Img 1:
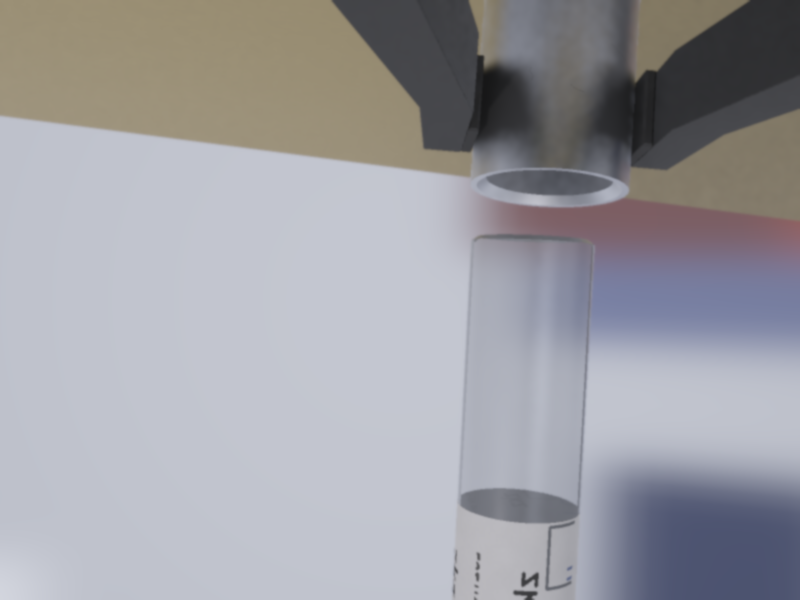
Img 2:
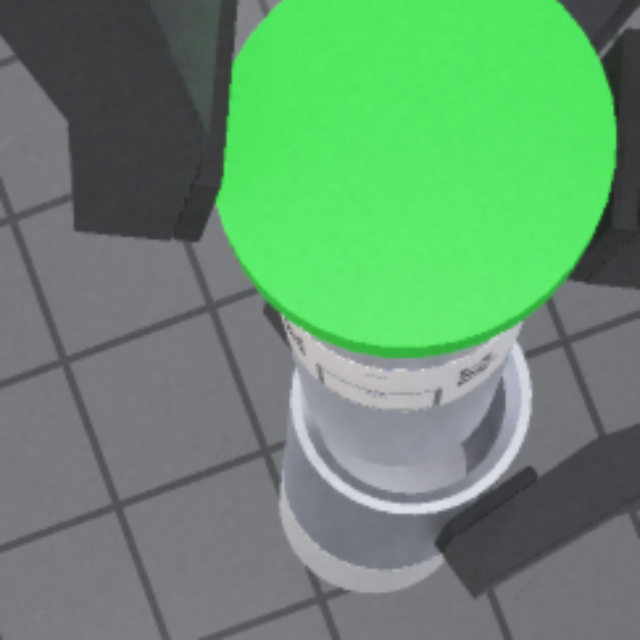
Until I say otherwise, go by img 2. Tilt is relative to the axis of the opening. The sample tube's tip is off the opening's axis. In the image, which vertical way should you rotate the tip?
Down

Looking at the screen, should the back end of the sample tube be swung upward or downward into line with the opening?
upward

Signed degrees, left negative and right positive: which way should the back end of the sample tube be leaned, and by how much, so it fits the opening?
+4°

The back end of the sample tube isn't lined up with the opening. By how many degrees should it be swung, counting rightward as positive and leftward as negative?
+4°

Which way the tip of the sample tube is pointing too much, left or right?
It points too much to the right.

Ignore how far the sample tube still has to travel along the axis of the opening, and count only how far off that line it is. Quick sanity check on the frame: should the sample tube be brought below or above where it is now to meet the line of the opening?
Below

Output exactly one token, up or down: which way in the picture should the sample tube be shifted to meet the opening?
down

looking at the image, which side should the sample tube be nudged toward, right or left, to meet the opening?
right
